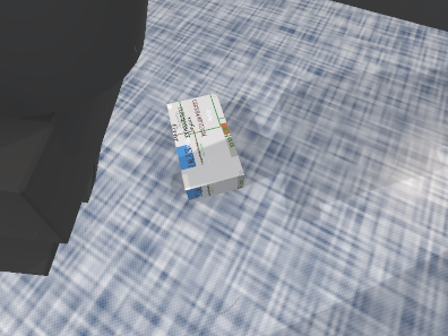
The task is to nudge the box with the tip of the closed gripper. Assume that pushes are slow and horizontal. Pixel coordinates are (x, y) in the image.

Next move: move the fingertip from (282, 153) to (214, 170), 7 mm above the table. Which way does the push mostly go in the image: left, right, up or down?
left

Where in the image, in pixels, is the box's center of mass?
(203, 144)

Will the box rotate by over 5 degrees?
Yes
